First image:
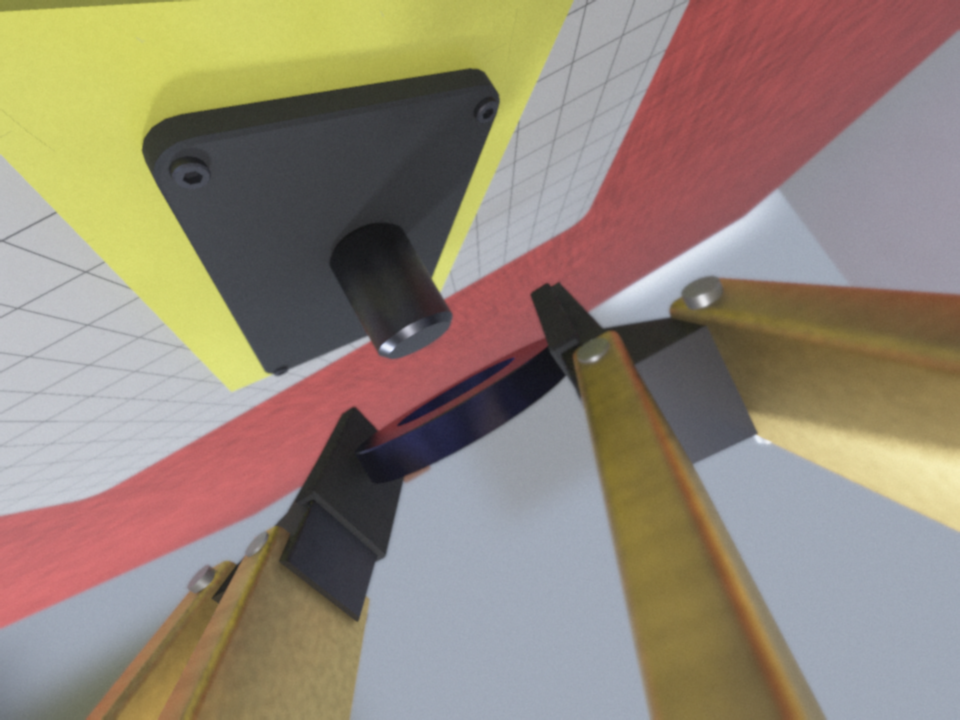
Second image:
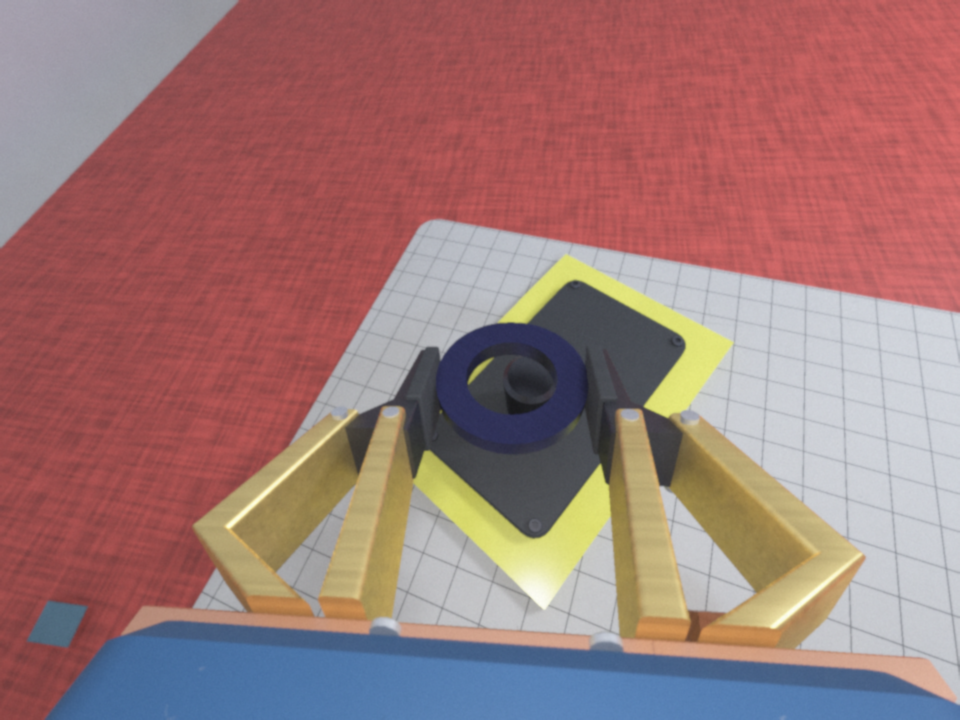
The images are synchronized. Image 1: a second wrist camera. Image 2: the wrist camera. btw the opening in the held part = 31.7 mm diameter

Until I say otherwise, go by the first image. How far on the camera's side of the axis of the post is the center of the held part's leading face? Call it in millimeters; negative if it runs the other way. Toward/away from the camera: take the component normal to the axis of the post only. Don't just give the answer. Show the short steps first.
The first image: leading end at (456, 390), post at (419, 341)
The second image: leading end at (511, 388), post at (531, 375)
Let g be the gap along the axis, d the offset away from the first image's camera, and s the offset to the right in the first image
s ≈ 1.7 mm
In the first image it looks 14.3 mm out along the axis: 0.97 g + 0.24 d = 14.3
In the second image it looks -4.5 mm out along the axis: 0.47 g + 0.83 d + 0.3 s = -4.5
Solving: g = 18.9 mm, d = -16.7 mm
So: 16.7
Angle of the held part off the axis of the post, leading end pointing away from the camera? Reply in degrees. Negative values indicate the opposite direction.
-11
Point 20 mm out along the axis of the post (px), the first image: (455, 402)
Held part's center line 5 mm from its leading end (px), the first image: (466, 408)
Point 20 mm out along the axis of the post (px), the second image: (530, 350)
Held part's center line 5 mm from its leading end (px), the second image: (511, 379)
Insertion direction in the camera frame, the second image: [0.11, 0.50, 0.86]
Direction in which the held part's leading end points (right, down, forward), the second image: [0.04, 0.64, 0.77]
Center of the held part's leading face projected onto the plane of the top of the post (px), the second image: (513, 409)
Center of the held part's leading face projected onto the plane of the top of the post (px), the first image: (417, 323)
